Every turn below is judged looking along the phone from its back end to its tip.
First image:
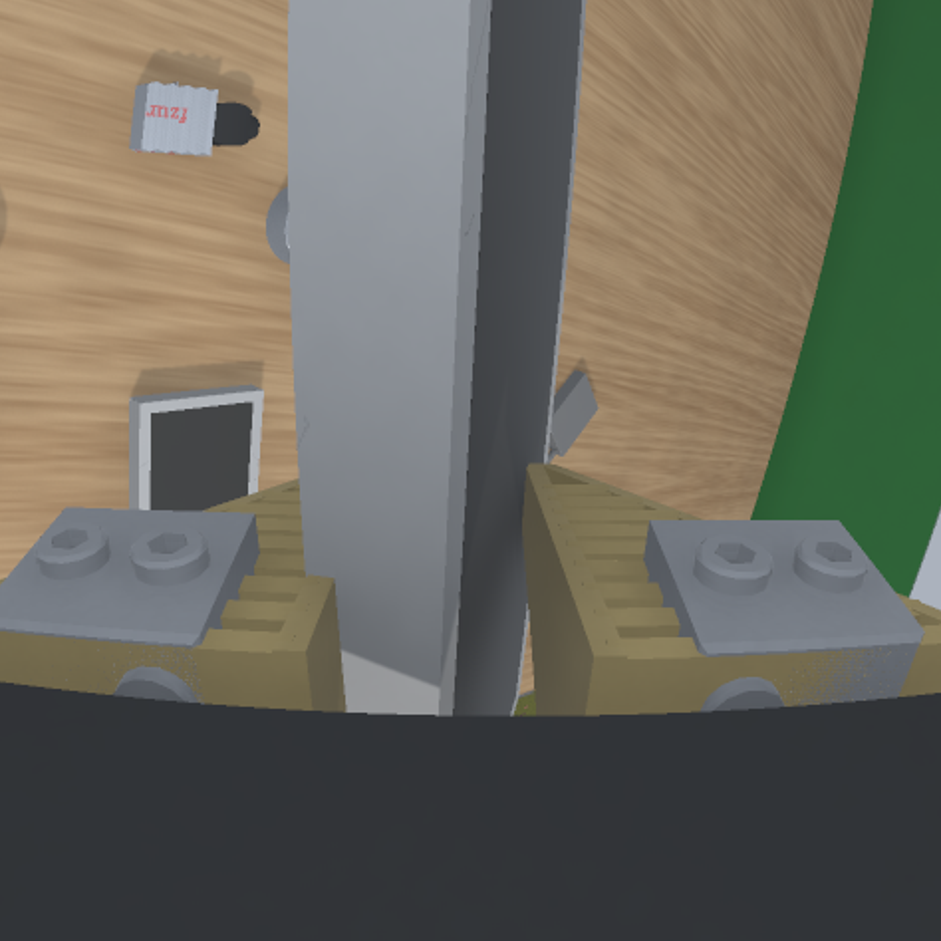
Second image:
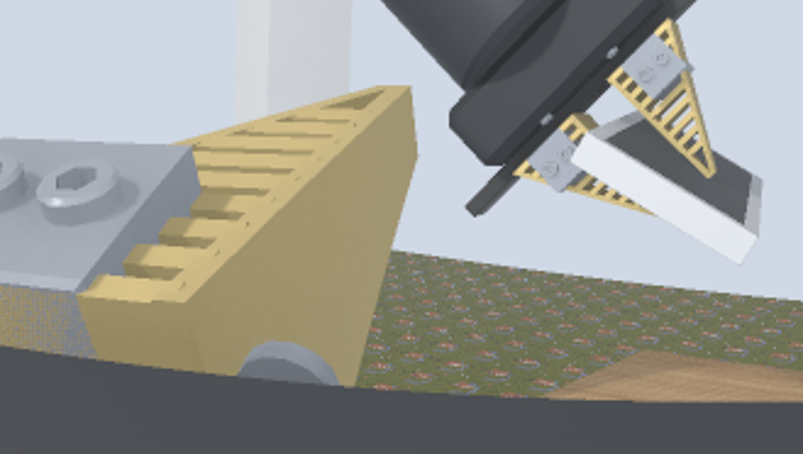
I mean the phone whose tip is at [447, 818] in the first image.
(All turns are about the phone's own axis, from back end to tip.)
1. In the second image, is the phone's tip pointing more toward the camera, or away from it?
Toward
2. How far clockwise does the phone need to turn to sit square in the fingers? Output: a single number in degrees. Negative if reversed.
-14
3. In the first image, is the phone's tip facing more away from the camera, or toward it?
Away
